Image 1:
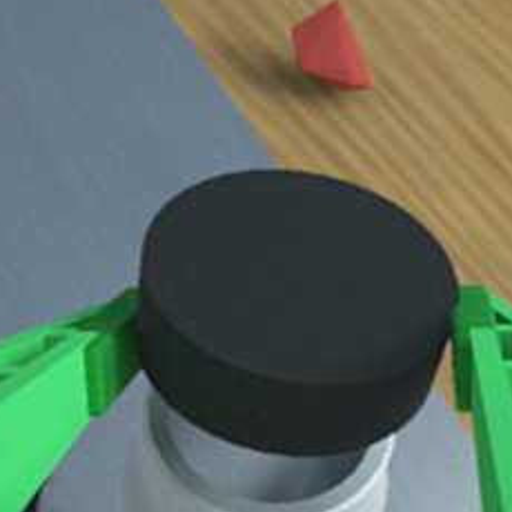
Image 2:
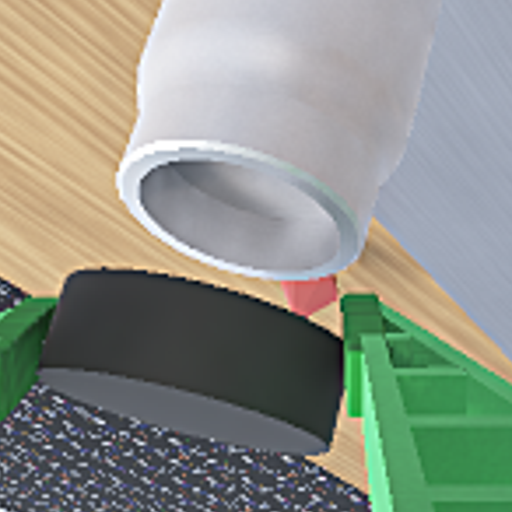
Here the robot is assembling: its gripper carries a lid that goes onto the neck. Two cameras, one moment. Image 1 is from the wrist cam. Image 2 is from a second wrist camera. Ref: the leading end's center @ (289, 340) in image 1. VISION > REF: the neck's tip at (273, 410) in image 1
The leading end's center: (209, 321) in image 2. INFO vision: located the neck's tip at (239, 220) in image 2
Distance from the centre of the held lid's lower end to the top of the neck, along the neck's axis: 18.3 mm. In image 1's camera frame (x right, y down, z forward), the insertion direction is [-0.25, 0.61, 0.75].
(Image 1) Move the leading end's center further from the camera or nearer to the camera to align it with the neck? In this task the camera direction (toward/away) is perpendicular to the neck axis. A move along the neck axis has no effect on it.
nearer

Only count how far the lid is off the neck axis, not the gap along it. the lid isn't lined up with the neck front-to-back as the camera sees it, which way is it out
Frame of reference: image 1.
back, away from the camera

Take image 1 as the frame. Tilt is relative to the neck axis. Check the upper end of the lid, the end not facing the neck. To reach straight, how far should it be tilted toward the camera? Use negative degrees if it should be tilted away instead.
9°

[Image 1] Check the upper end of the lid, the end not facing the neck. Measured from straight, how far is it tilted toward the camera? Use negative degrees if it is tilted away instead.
-9°

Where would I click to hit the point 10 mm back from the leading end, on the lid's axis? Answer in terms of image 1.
(299, 293)

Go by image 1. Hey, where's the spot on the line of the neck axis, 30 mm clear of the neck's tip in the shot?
(299, 303)

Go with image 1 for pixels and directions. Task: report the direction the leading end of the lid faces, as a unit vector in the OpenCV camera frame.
[-0.25, 0.73, 0.64]

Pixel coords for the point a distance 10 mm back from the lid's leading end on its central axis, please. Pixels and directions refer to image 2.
(193, 381)

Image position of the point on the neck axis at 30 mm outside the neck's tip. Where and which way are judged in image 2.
(188, 384)

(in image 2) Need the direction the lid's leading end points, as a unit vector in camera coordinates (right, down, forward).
[0.23, -0.94, 0.27]

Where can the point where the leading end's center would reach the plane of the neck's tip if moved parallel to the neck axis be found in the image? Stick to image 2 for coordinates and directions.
(239, 224)

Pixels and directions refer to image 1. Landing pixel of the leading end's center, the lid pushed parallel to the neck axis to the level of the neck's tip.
(274, 402)
